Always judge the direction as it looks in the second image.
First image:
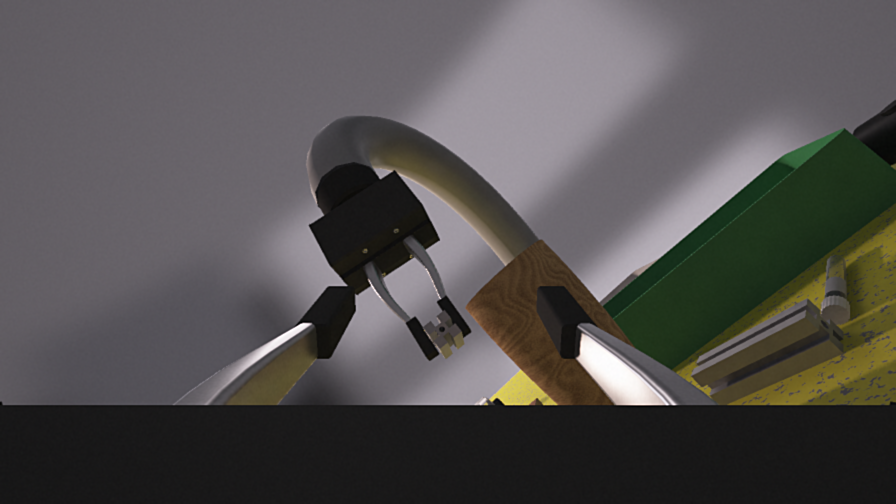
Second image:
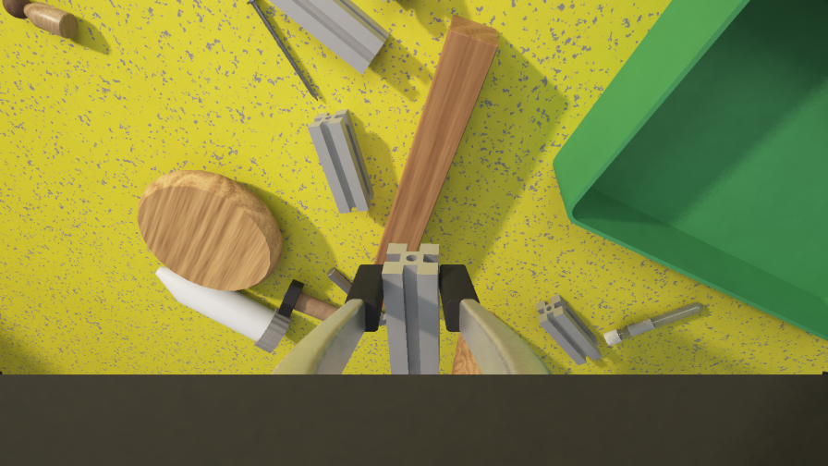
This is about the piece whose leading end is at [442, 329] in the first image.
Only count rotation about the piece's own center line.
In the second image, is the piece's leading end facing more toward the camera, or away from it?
away

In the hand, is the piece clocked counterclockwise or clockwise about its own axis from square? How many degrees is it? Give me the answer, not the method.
4.8 degrees clockwise

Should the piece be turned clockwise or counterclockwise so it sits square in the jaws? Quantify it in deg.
4.8 degrees counterclockwise
